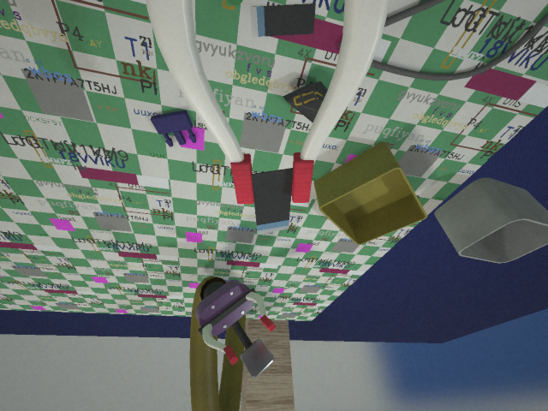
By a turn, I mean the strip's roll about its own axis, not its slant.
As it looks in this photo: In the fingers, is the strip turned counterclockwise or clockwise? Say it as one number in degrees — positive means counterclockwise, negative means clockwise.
11
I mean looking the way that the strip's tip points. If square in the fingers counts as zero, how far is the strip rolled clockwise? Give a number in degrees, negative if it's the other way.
-11
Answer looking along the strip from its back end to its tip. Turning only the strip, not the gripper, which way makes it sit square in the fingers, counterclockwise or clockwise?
clockwise
